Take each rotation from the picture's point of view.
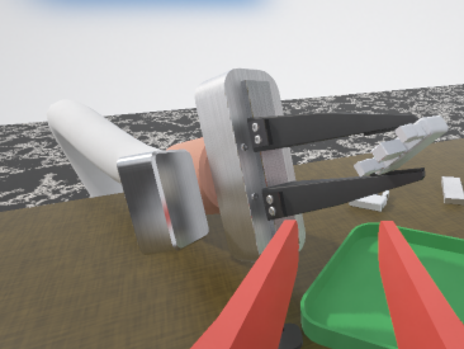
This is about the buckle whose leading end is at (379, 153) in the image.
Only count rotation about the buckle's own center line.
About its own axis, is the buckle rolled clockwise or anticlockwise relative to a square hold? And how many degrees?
anticlockwise, 28°
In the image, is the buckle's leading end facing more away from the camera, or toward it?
toward
